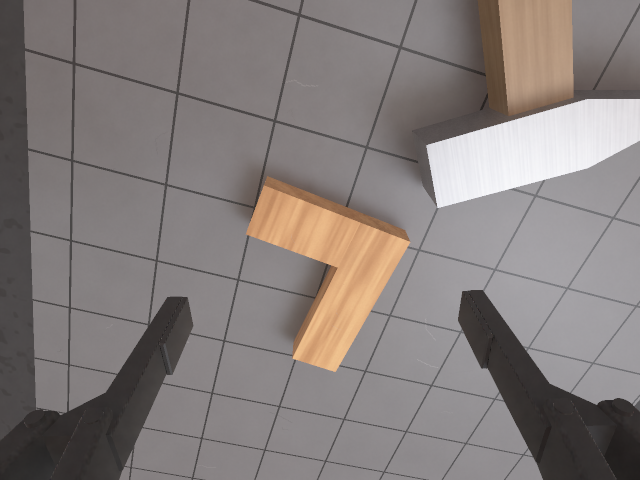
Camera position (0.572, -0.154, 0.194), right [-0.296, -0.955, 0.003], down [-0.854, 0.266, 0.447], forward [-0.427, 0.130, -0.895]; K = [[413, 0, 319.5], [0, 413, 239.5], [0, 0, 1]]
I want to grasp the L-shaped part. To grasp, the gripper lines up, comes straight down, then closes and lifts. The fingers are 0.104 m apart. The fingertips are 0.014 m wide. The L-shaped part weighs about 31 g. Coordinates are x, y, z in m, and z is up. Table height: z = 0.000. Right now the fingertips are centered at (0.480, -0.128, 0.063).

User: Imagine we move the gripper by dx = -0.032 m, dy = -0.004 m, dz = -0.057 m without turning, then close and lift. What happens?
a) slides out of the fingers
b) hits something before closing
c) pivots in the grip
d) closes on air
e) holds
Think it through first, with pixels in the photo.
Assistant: Open fingertips: (252, 292) and (444, 288)
Their height above the table: 0.005 m
Way in: clear.
The fingers overlap it by 0.009 m from their tips.
Width at the pads: 0.034 m
Once gripped, the pads press on it about 10° from head-on.
Weight: about 31 g
Center of mass: (332, 272), 0.015 m horizontally from the middle of where it's gripped
The pads can hold that.
Answer: e

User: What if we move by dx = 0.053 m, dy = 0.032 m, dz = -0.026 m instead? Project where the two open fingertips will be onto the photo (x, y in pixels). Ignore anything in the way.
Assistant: (79, 187) and (339, 180)

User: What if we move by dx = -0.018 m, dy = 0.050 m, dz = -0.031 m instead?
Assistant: (130, 326) and (343, 322)

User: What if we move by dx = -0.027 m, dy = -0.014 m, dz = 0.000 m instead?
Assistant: (250, 355) and (504, 350)
